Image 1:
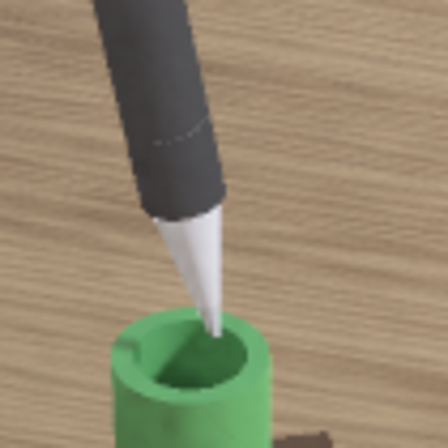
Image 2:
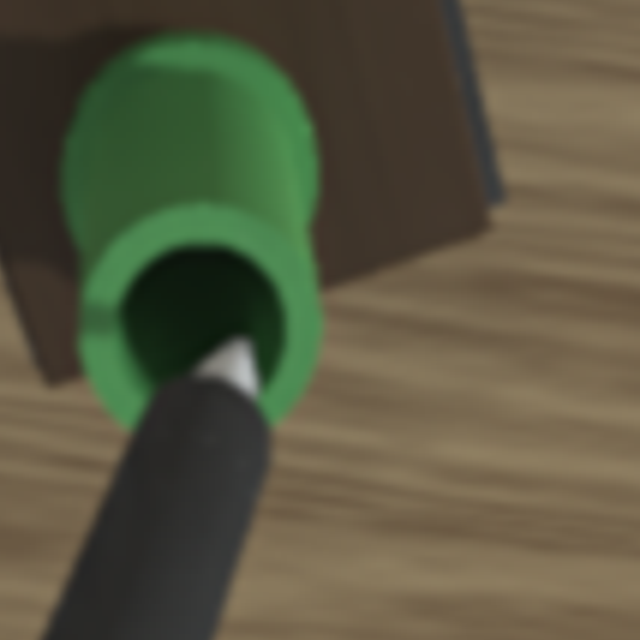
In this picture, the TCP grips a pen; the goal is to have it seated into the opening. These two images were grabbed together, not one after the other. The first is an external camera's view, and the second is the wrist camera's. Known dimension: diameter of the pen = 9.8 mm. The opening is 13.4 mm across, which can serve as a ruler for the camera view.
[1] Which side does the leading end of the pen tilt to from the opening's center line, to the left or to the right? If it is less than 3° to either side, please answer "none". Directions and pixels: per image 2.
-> Right
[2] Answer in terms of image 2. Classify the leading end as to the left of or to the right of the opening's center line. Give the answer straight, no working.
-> Right
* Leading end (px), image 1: (215, 335)
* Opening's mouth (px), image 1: (190, 354)
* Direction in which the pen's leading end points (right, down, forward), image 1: [0.12, 0.73, 0.67]
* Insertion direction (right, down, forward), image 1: [-0.05, 0.73, 0.68]
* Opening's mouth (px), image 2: (200, 332)
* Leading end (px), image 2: (240, 346)
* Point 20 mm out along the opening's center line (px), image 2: (207, 432)
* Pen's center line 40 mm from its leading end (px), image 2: (156, 569)
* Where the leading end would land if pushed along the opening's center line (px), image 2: (239, 331)
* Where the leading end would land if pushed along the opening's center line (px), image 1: (215, 356)
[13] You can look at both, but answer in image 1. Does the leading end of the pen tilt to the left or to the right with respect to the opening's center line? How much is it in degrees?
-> Right, 10°
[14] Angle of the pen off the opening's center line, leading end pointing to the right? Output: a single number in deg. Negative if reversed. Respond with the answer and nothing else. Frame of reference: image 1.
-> 10
